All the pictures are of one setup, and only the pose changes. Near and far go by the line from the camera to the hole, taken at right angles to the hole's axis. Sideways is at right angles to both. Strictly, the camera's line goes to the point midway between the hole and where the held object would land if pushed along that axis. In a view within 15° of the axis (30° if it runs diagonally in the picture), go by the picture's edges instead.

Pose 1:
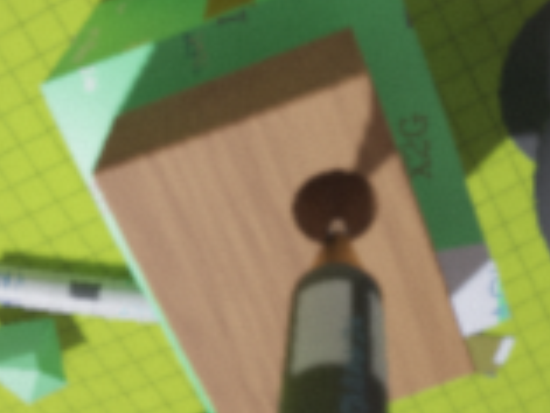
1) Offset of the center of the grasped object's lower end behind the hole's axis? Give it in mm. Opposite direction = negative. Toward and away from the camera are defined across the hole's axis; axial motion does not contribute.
0.4
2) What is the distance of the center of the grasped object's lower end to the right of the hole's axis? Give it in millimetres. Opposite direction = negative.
-0.1
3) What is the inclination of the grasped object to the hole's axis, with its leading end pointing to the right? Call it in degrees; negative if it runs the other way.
4

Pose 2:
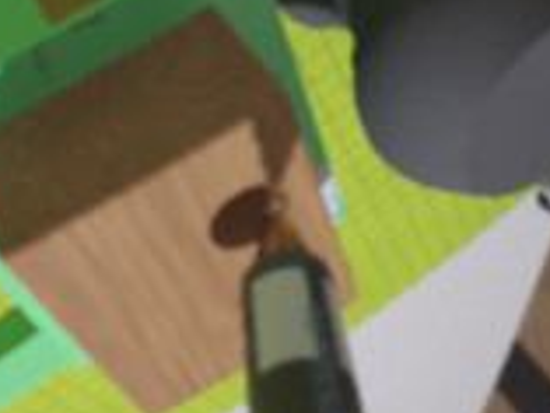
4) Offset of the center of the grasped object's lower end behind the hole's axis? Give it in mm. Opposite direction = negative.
-1.2
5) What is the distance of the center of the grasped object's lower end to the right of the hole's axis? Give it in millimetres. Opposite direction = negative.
5.6
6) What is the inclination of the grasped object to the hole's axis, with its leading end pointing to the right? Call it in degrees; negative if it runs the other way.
13

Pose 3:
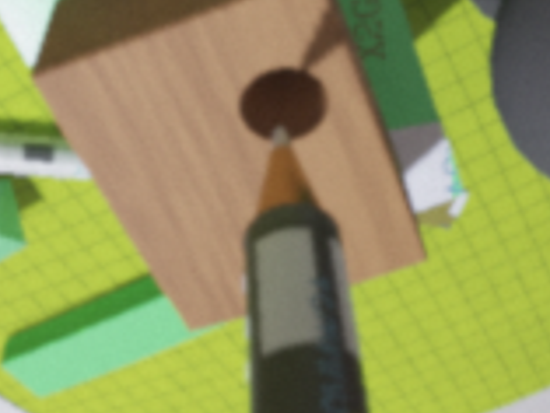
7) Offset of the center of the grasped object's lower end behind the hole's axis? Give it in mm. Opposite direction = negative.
-1.3
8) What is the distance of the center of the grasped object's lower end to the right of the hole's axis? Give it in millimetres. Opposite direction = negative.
-1.5
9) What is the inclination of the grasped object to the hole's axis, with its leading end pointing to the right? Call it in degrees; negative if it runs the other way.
0

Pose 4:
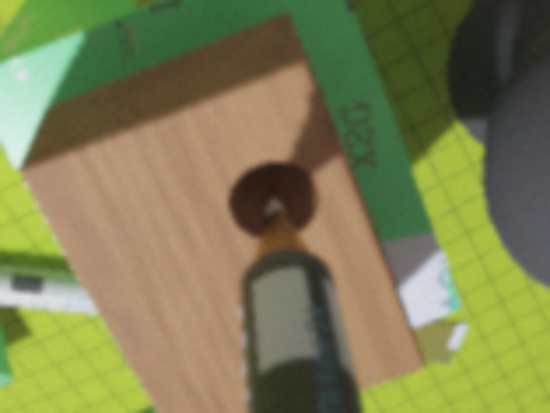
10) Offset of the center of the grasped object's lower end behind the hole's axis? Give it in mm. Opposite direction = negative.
0.0
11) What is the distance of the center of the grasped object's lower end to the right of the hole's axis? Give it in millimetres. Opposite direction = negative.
0.0
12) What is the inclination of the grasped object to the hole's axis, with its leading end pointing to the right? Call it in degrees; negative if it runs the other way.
0

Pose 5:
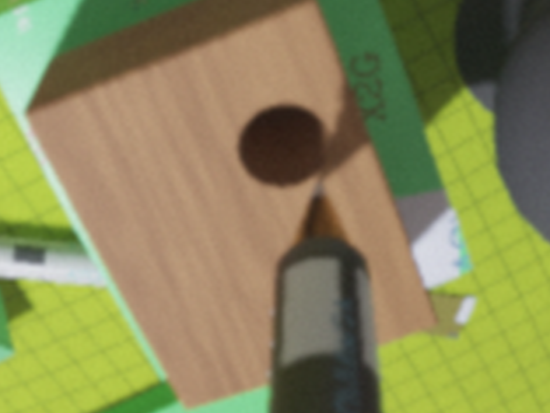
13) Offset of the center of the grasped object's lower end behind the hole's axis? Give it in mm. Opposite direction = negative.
9.3
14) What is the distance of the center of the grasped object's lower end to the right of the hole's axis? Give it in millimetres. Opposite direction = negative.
4.9
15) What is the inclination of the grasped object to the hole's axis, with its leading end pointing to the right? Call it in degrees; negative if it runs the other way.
6

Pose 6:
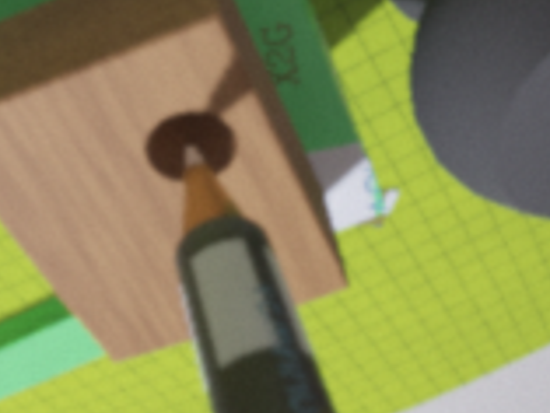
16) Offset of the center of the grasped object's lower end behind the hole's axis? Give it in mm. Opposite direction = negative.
-2.5
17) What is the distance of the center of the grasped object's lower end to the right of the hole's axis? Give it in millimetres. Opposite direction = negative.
-0.2
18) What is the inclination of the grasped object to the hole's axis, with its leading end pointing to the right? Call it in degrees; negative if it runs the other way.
-7

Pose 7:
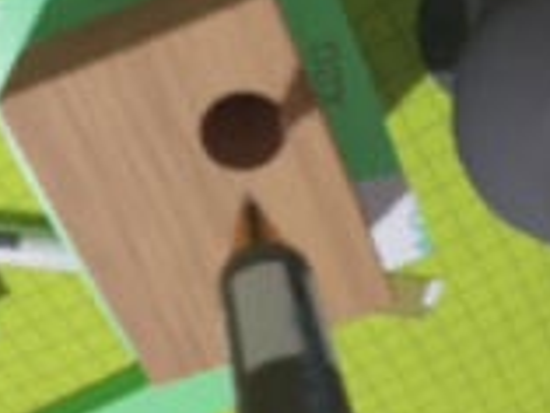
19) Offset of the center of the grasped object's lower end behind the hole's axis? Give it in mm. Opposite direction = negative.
8.6
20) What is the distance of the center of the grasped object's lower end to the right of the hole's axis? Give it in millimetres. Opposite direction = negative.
-1.3
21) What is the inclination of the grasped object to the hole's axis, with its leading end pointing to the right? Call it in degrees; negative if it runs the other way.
-2

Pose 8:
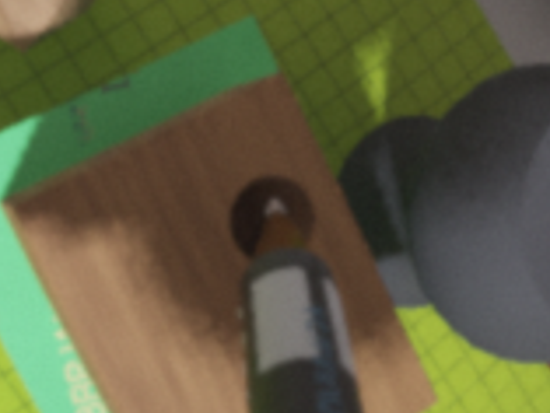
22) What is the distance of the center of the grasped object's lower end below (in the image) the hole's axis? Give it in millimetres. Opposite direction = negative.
-3.6
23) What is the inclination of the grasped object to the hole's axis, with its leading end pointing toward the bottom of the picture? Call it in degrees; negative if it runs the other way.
-29
